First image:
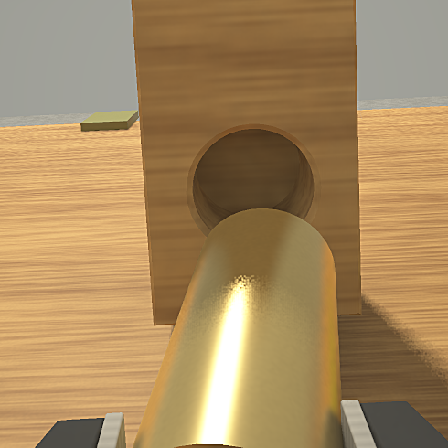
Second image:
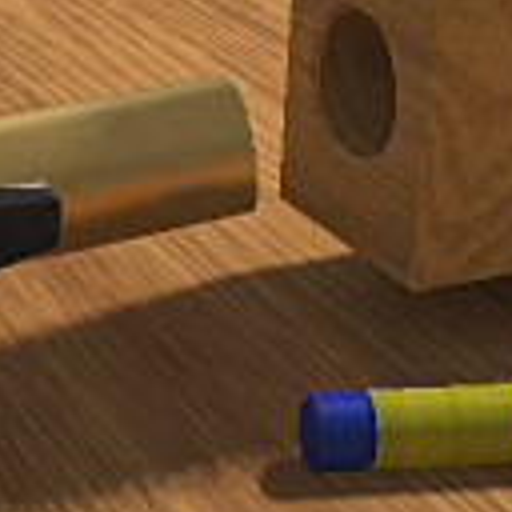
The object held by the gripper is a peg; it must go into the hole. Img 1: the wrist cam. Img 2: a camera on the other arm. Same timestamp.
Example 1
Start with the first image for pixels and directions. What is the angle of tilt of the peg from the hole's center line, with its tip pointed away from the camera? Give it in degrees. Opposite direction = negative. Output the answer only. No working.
-7
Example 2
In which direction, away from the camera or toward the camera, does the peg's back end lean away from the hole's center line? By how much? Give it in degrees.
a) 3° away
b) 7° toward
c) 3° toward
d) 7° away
d
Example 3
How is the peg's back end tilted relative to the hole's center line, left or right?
left
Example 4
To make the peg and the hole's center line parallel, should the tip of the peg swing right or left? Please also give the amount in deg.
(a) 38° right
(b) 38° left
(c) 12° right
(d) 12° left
d
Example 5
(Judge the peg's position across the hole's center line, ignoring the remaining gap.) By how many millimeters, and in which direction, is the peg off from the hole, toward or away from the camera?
8.0 mm away from the camera
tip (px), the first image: (266, 269)
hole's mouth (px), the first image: (253, 190)
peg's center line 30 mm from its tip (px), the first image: (247, 395)
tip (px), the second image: (235, 143)
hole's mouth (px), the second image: (351, 84)
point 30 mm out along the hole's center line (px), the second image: (201, 102)
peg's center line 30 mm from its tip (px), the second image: (65, 179)
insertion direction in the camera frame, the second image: [0.85, -0.08, 0.52]
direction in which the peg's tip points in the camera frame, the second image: [0.93, -0.18, 0.33]
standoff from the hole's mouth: 23.1 mm
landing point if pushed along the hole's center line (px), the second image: (349, 127)
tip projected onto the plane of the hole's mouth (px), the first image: (256, 225)
